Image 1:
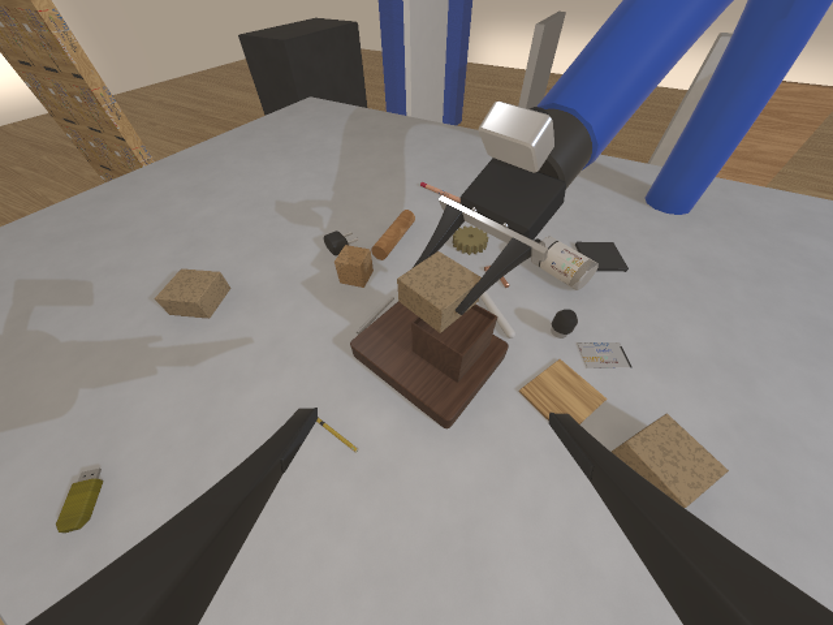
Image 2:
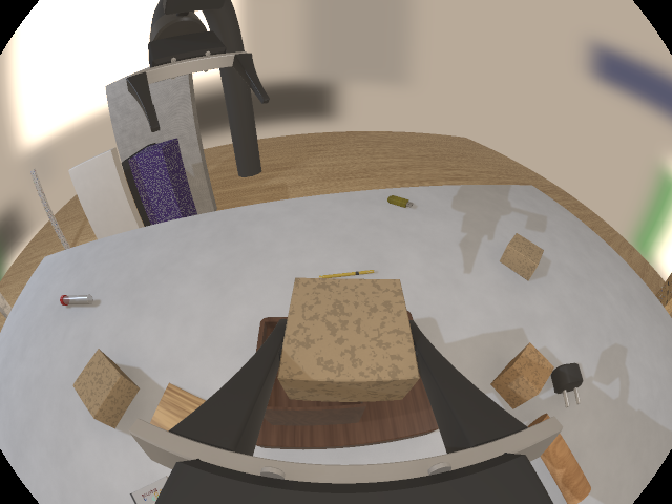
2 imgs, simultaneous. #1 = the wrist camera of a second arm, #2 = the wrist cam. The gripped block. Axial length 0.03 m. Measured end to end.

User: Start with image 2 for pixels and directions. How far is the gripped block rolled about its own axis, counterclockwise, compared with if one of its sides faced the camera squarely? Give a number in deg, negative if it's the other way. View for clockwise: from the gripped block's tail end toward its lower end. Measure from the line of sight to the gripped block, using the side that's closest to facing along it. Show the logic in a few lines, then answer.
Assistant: Across its lower end, its midline runs from (296, 352) to (395, 353)
Square to the camera, that would run from (297, 348) to (395, 356)
So it's rolled about 5° counterclockwise
Answer: 5

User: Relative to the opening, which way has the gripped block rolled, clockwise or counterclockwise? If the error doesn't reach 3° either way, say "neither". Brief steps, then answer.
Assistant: Across its lower end, its midline runs from (296, 352) to (395, 353)
Matched to the opening, that would run from (296, 356) to (394, 349)
So it's rolled about 5° clockwise
Answer: clockwise

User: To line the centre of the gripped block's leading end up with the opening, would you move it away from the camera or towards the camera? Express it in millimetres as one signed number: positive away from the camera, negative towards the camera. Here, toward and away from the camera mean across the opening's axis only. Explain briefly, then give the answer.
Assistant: Image 2: lower end at (346, 354), opening at (307, 360)
Image 1: lower end at (438, 301), opening at (454, 319)
Let g be the gap along the axis, d the offset away from image 2's camera, and s the offset to the right in image 2
s ≈ 21.0 mm
In image 2 it looks -0.9 mm out along the axis: 0.43 g + 0.89 d - 0.16 s = -0.9
In image 1 it looks 14.7 mm out along the axis: 0.64 g - 0.67 d + 0.38 s = 14.7
Solving: g = 8.9 mm, d = -1.5 mm
Answer: 1.5
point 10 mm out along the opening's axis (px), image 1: (455, 312)
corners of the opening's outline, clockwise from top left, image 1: (413, 322), (448, 290), (495, 316), (462, 354)
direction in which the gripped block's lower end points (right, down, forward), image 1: [0.01, 0.63, 0.77]
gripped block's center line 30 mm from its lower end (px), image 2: (348, 322)
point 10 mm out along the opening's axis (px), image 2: (305, 352)
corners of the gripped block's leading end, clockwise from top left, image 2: (301, 313), (389, 314), (400, 399), (290, 398)
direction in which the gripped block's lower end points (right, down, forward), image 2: [0.00, 0.78, 0.63]
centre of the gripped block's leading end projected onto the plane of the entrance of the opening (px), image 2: (345, 361)
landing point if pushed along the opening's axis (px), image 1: (438, 307)
